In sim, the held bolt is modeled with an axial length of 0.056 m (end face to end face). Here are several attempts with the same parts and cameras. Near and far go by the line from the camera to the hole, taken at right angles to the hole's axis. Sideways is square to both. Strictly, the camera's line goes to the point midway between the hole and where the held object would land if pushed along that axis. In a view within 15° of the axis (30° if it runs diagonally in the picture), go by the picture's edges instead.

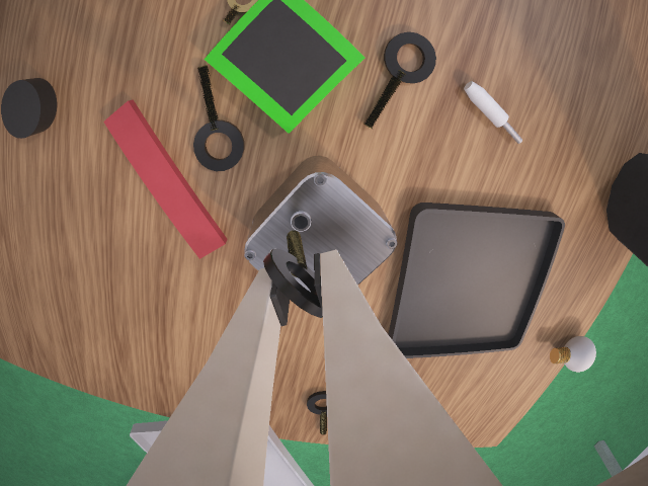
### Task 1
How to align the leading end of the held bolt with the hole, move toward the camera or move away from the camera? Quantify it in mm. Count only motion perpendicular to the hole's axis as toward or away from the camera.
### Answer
1 mm toward
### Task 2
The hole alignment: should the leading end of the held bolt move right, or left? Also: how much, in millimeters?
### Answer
3 mm right
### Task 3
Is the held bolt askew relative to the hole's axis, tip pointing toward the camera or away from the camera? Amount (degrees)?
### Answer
5 deg away
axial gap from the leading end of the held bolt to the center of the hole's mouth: 12 mm

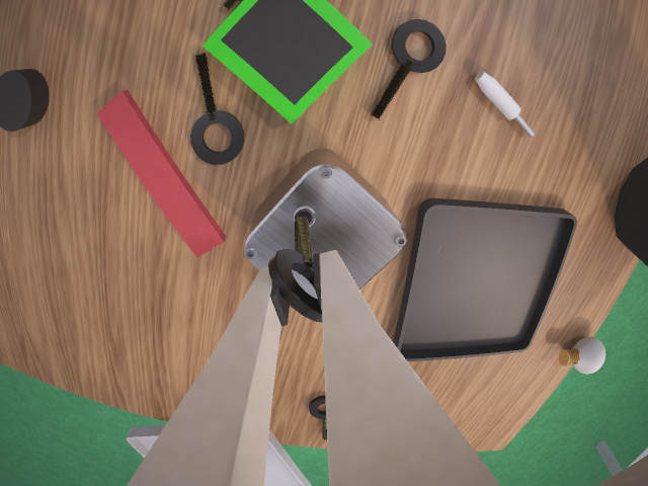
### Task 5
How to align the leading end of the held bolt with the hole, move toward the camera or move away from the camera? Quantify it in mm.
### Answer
1 mm toward
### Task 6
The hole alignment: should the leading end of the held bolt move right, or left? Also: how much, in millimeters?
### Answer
1 mm right
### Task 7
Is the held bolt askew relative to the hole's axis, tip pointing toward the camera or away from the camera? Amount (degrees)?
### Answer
4 deg toward
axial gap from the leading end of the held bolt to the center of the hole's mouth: 3 mm

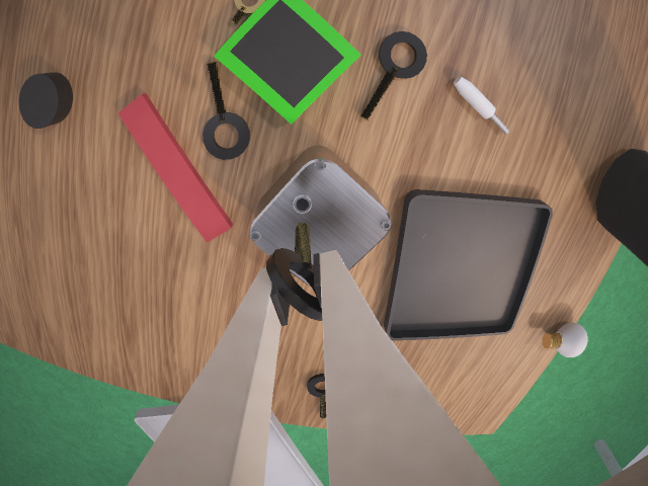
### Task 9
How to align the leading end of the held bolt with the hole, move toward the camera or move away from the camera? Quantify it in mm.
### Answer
0 mm
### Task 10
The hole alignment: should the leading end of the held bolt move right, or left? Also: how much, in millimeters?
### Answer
0 mm
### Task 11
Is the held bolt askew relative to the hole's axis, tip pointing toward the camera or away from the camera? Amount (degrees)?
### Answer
0 deg
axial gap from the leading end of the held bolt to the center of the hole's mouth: 29 mm

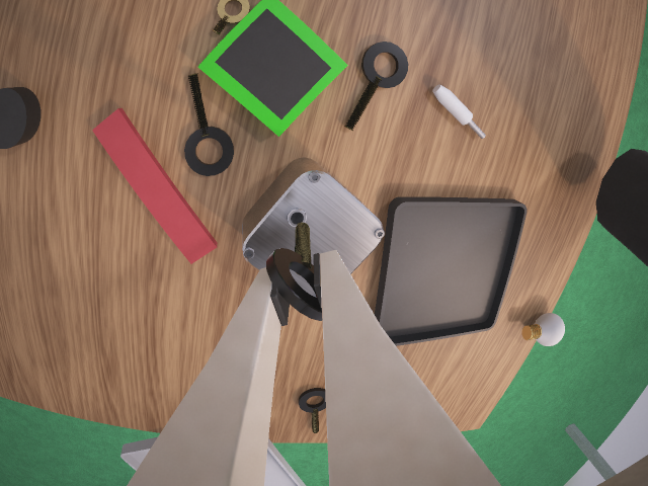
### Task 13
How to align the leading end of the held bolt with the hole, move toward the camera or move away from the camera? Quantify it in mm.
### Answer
4 mm away
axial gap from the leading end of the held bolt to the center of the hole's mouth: 23 mm

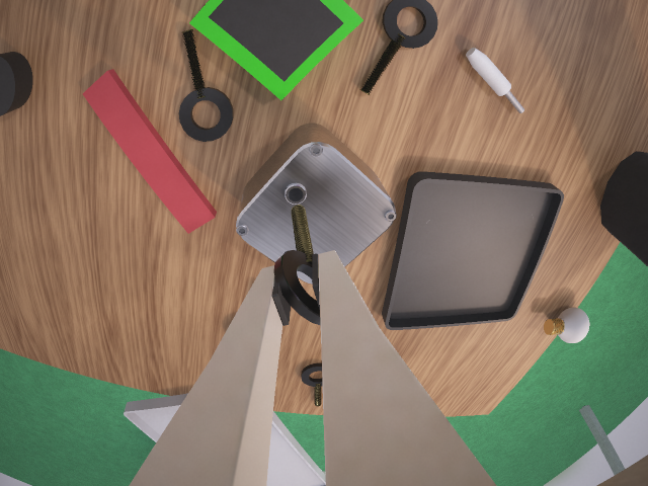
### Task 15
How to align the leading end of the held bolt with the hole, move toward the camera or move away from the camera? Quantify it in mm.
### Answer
3 mm toward
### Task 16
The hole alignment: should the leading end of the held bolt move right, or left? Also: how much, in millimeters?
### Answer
1 mm left
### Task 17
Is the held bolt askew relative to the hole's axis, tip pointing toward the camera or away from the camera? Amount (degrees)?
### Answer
8 deg toward
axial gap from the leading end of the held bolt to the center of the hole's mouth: 9 mm
